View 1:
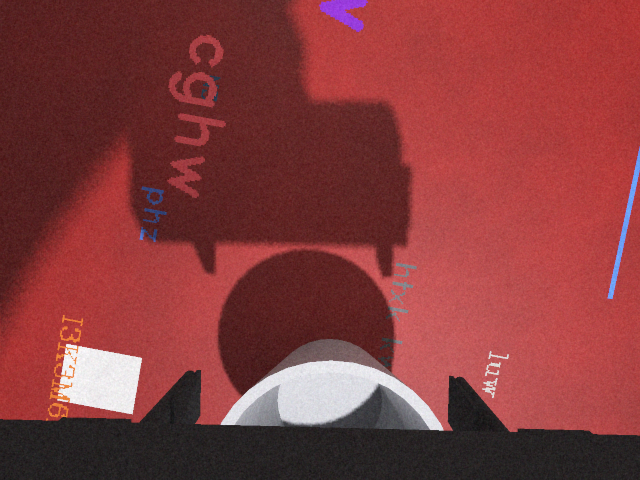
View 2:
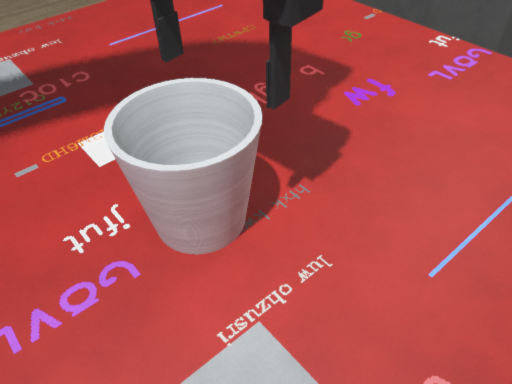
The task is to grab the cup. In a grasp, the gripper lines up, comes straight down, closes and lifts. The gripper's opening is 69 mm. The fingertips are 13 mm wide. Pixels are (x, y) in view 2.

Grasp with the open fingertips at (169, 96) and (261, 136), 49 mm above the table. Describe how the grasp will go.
A finger hits the cup on the way in.
